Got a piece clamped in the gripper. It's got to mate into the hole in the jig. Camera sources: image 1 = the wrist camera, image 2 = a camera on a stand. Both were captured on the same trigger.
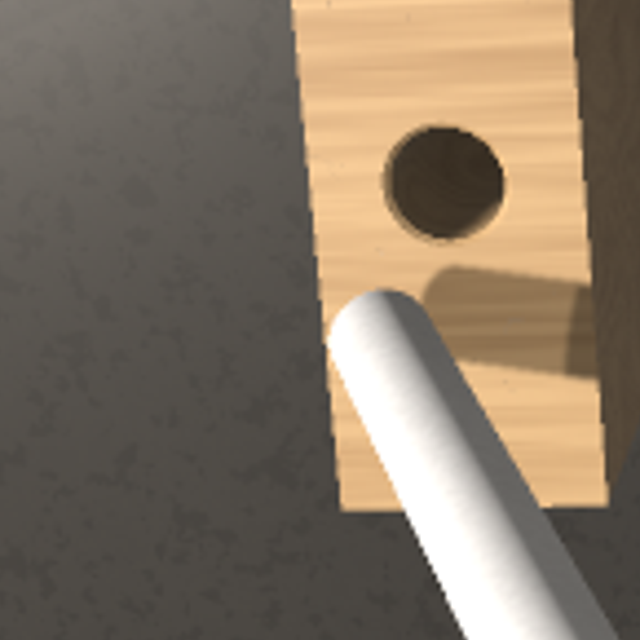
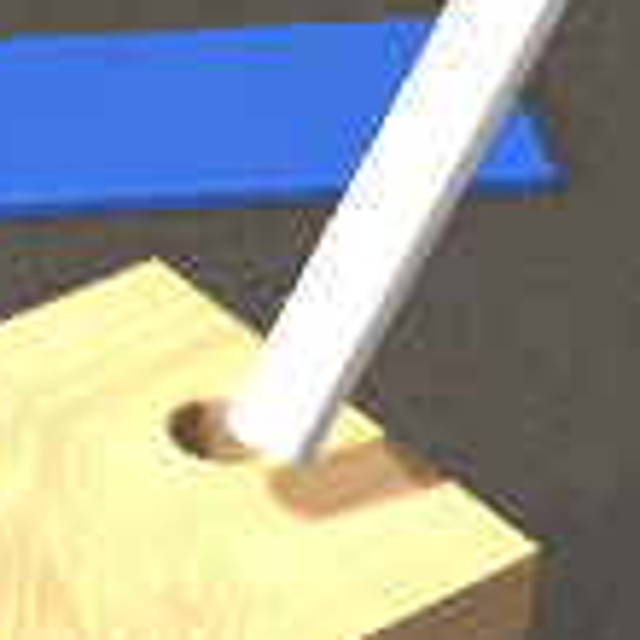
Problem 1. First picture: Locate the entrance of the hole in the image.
(446, 185)
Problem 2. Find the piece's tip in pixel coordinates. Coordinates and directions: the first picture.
(380, 337)
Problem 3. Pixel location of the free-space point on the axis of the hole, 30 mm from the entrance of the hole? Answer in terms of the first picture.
(336, 327)
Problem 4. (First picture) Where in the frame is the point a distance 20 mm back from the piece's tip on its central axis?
(446, 460)
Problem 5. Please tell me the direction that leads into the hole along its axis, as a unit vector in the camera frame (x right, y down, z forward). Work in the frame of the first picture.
[0.08, -0.24, 0.97]
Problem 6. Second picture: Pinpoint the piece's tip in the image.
(270, 437)
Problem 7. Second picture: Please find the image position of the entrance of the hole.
(224, 427)
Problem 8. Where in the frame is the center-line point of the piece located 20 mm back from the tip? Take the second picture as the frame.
(399, 201)
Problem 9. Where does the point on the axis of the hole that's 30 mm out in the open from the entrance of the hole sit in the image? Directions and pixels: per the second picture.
(261, 86)
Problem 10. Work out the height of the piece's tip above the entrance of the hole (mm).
6.3
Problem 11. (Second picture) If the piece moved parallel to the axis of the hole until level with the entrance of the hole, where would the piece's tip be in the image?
(262, 506)
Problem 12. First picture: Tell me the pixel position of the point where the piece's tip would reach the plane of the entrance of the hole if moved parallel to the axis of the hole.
(402, 307)
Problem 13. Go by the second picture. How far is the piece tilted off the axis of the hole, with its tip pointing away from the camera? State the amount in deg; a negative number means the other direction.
-14
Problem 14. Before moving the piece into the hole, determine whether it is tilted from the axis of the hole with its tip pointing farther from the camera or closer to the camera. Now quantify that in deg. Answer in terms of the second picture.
14° closer
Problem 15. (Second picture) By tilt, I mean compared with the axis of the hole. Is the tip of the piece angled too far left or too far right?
Too far left
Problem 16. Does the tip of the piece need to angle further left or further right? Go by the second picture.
Further right
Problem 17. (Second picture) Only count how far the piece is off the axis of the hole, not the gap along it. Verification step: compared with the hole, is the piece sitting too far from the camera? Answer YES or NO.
NO
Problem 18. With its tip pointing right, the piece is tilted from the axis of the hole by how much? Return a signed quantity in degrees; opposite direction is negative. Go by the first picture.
-24
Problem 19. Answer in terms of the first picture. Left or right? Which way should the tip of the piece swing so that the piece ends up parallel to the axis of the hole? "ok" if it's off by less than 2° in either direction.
Right
